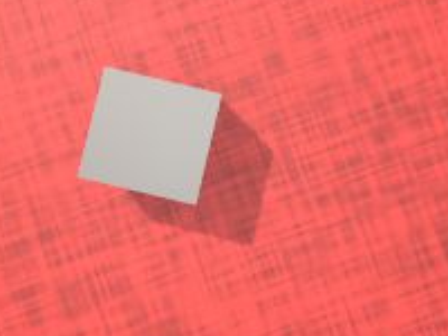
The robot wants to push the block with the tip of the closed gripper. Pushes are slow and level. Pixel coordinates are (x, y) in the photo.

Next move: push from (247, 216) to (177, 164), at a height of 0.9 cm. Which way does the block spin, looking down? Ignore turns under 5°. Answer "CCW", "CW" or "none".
CW
